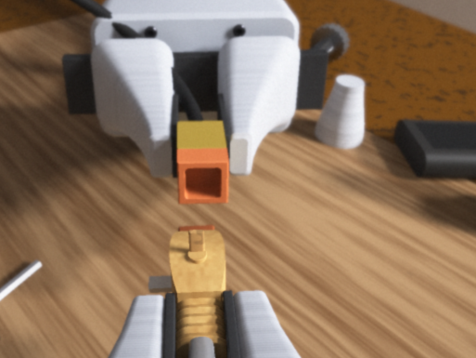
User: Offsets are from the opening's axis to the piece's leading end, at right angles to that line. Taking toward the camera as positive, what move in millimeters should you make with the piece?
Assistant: 5 mm

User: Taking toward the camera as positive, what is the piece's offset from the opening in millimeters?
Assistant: -5 mm

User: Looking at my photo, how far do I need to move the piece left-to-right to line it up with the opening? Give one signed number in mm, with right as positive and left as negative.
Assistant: +2 mm

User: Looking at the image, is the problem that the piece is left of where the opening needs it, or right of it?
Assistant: It's left of it.
